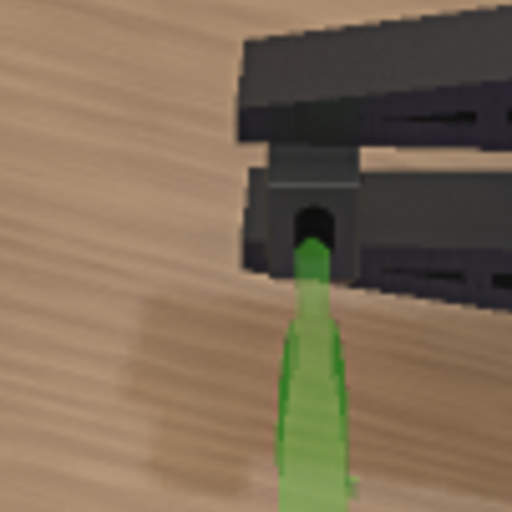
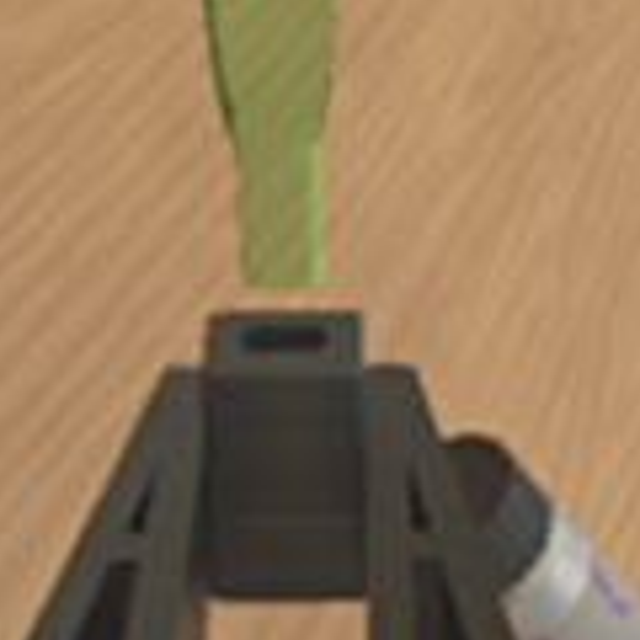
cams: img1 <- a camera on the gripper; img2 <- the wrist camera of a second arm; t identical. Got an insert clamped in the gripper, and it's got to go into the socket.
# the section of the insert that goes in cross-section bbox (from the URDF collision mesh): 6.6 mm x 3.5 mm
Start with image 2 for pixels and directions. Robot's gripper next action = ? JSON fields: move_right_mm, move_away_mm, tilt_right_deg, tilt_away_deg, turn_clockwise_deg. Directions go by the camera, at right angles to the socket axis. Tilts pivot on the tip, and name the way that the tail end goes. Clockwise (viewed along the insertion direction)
{"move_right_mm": 0.0, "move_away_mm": 0.0, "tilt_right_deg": 0, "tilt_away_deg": 0, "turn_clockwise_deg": 0}

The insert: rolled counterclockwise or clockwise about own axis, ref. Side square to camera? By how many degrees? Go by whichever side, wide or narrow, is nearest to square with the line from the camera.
Unclear from this view: somewhere between 14° clockwise and 16° counterclockwise. I'd look again from closer, or from another side.

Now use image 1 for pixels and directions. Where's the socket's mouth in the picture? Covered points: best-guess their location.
[313, 234]

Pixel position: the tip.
[313, 265]

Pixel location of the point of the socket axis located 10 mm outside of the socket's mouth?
[313, 291]

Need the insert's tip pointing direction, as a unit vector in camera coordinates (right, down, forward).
[0.00, -0.65, 0.76]

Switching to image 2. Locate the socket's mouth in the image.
[283, 339]

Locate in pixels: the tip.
[281, 280]

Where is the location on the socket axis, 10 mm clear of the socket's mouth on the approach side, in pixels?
[279, 232]

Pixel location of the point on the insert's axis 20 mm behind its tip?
[273, 54]

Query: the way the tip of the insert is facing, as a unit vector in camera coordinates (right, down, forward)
[0.01, 0.89, 0.45]

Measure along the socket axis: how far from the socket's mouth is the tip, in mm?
5.5 mm

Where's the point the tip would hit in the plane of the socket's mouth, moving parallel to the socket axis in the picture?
[283, 339]

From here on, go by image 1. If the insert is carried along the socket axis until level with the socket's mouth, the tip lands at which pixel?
[313, 234]
